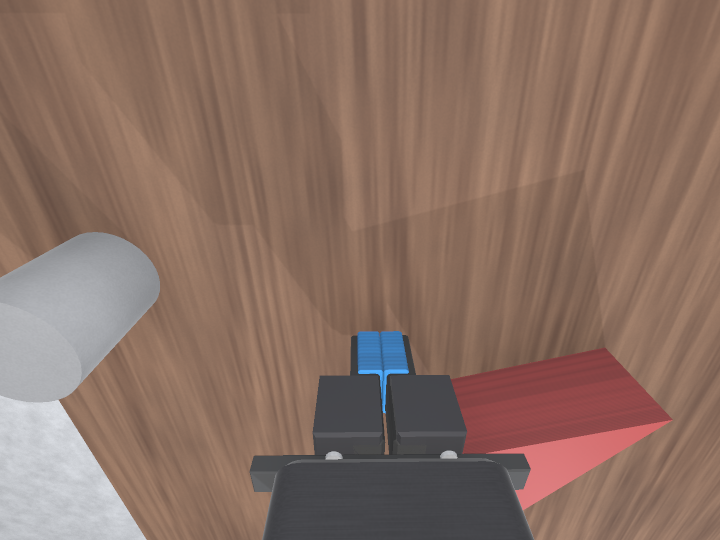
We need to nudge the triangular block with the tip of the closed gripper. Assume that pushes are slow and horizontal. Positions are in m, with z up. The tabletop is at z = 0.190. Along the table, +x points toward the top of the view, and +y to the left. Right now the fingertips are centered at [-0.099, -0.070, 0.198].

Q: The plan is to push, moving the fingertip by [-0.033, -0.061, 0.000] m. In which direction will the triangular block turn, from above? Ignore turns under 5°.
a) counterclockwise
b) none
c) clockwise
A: a
